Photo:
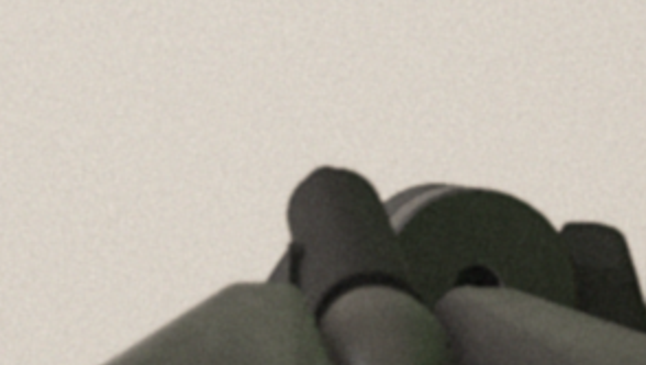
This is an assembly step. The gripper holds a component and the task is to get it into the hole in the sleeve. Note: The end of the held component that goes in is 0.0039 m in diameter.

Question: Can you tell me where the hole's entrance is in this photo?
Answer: [478, 288]
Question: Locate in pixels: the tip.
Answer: [326, 186]
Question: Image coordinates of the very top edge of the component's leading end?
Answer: [326, 164]
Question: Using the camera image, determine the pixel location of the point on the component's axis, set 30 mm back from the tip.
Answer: [370, 329]
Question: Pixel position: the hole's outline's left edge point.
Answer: [455, 288]
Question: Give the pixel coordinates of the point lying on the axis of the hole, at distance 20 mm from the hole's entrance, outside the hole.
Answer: [524, 309]
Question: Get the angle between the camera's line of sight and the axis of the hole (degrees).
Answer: 11.2 degrees
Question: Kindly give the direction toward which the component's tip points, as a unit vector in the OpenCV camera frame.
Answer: [0.00, -0.17, 0.99]
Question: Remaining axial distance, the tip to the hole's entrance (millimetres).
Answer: Hard to tell when looking along the axis: roughly 3 to 19 mm. A side view would help.
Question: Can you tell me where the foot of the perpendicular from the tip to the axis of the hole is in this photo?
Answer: [500, 298]
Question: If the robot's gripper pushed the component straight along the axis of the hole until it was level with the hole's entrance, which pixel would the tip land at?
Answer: [316, 183]
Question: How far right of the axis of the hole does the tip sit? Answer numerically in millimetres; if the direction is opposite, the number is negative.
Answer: -14.7
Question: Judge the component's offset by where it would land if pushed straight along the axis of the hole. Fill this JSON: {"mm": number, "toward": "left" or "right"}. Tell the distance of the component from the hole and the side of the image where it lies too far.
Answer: {"mm": 14.7, "toward": "left"}
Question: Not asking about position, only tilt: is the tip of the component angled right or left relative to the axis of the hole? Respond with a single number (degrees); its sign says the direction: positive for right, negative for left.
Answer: -0.6
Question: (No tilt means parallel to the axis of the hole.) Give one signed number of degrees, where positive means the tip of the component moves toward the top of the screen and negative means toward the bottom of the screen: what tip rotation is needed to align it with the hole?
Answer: -17.6
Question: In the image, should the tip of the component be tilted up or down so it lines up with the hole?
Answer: down
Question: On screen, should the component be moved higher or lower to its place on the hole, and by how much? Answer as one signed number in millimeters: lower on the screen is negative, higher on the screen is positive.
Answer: -9.5 mm
